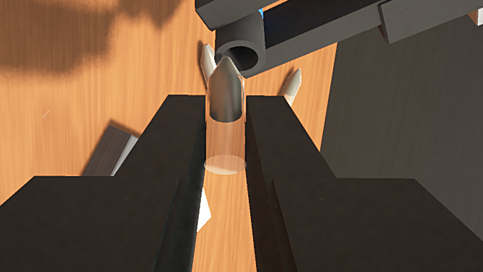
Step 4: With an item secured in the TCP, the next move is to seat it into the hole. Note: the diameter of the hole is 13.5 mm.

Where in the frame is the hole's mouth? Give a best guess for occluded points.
(239, 59)
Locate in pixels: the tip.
(225, 58)
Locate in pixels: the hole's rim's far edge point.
(239, 71)
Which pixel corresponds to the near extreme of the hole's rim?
(240, 45)
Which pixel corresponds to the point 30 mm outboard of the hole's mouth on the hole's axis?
(240, 128)
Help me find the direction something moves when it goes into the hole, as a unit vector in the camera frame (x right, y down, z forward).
[0.01, -0.80, 0.60]
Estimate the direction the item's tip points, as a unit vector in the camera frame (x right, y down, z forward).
[0.00, -0.79, 0.61]
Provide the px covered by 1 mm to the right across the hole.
2.7
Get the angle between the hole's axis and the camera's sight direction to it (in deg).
47°
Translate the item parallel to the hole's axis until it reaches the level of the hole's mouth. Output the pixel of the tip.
(226, 55)
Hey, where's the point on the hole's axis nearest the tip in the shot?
(240, 62)
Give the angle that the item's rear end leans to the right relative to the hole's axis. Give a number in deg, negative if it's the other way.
1
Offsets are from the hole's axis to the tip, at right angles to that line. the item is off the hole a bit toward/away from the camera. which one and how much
toward, 2 mm
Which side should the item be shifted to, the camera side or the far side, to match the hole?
The far side, 2 mm.
